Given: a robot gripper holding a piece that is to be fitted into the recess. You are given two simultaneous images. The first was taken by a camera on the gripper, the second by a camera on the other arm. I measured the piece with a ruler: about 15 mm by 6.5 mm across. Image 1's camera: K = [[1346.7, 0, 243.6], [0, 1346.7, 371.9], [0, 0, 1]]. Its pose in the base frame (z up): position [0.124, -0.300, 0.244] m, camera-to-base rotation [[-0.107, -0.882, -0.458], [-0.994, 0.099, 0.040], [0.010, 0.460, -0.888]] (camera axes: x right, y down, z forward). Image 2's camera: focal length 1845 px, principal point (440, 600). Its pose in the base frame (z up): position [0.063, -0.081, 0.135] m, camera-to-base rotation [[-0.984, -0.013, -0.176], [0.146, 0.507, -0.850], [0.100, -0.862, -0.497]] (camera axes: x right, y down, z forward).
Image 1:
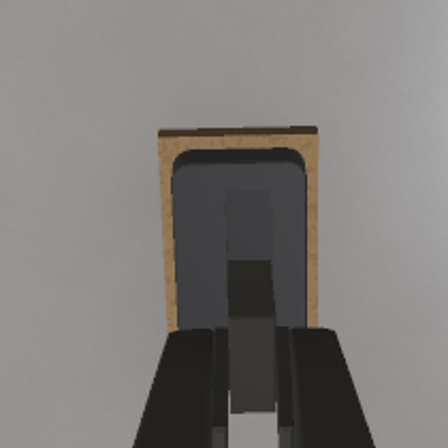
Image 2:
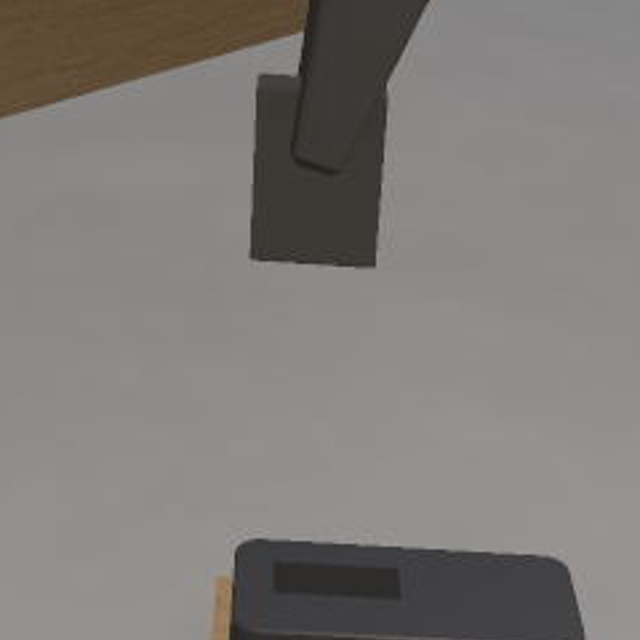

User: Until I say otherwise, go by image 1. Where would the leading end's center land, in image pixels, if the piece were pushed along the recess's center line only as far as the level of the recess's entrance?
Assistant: (246, 202)
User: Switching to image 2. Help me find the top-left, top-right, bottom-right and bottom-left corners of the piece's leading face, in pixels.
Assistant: (251, 243), (373, 251), (375, 269), (249, 261)
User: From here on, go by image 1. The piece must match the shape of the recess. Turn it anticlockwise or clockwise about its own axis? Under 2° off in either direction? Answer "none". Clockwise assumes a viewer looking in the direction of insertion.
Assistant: none
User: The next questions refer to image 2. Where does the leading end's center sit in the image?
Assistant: (312, 256)
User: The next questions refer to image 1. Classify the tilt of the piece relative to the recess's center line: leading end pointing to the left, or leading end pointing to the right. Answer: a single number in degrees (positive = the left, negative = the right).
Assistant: +1
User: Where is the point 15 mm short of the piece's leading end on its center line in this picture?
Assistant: (251, 348)
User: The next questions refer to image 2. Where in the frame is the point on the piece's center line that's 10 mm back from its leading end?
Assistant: (317, 175)
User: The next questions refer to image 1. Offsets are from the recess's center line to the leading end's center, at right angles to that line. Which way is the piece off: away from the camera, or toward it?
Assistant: toward
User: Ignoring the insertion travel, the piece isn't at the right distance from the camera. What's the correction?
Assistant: Move it farther from the camera.
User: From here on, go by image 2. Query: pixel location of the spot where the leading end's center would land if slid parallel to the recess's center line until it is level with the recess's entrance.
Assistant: (290, 579)
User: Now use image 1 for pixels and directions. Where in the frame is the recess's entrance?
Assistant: (248, 233)
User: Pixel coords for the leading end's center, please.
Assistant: (249, 305)
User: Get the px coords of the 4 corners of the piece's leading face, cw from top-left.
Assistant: (226, 259), (270, 258), (271, 349), (228, 350)
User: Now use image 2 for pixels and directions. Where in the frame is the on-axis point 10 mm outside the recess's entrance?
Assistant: (341, 514)
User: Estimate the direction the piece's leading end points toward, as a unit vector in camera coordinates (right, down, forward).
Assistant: [-0.09, 0.87, 0.49]
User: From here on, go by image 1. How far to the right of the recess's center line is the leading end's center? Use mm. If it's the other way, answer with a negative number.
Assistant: -0.3
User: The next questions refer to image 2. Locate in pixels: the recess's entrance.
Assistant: (336, 580)
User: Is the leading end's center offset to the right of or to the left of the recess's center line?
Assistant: Left
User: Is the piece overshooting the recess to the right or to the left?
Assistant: left
